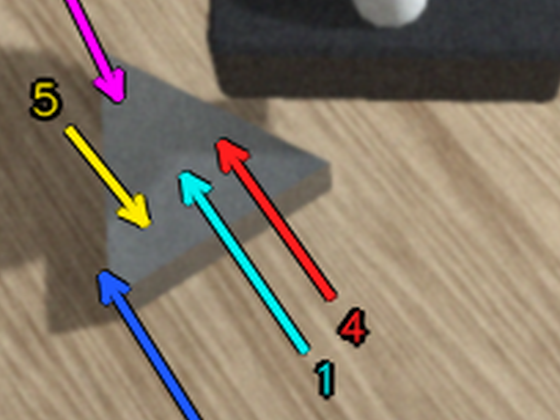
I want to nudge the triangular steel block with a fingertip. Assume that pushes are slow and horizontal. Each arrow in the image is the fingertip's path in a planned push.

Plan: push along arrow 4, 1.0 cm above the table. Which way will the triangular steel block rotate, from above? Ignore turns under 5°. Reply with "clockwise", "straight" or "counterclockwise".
counterclockwise
